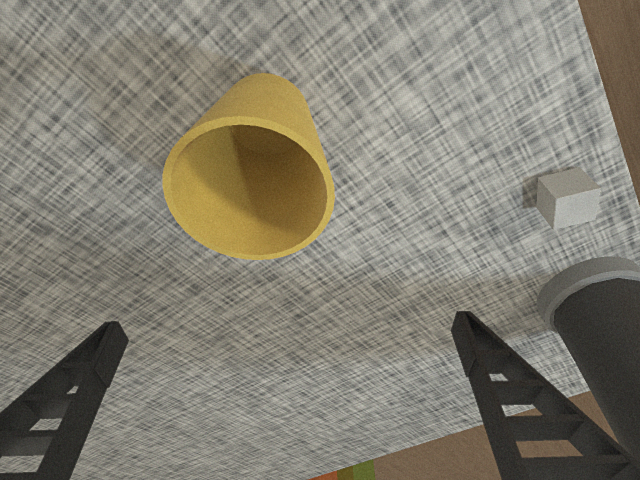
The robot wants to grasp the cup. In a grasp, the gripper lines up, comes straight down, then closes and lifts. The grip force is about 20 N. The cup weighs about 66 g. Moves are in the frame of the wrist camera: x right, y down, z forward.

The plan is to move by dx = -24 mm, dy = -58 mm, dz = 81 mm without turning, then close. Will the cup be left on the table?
No.

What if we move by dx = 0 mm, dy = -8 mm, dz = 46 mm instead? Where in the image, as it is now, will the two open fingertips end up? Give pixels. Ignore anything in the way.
(180, 285) and (415, 278)

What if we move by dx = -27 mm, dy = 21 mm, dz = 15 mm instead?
(63, 384) and (354, 375)

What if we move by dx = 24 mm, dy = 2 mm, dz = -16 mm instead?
(187, 351) and (569, 340)

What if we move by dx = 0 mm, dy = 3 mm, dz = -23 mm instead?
(74, 365) and (487, 353)
